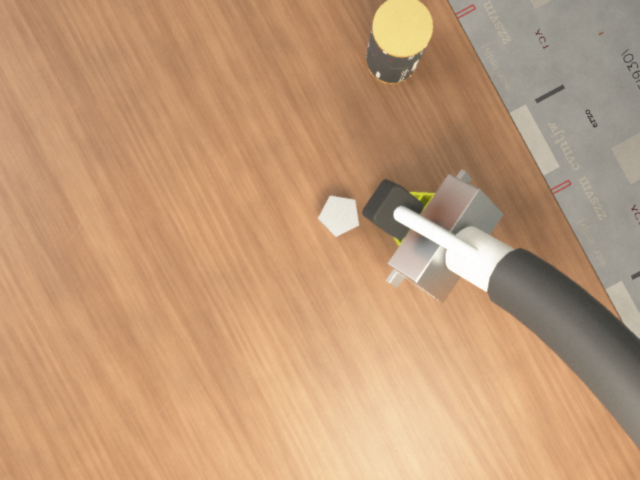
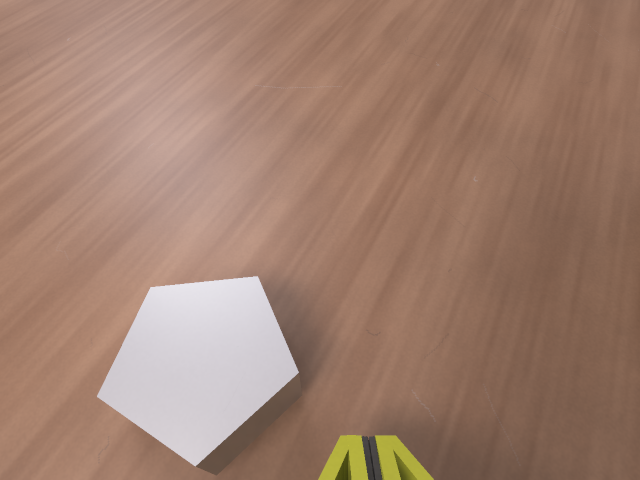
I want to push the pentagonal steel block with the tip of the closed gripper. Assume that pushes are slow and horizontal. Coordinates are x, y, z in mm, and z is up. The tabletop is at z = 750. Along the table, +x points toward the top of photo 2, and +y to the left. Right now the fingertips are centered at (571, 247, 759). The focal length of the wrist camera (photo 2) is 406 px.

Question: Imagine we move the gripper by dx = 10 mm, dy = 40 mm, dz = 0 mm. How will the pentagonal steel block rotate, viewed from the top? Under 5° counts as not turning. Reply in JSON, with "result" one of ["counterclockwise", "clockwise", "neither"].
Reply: {"result": "clockwise"}

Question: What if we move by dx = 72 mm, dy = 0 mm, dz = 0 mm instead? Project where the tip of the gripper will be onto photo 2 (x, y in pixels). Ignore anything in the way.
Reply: (351, 203)

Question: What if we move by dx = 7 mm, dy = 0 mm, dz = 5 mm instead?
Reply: (366, 428)

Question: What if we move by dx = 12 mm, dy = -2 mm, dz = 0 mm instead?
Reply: (372, 409)
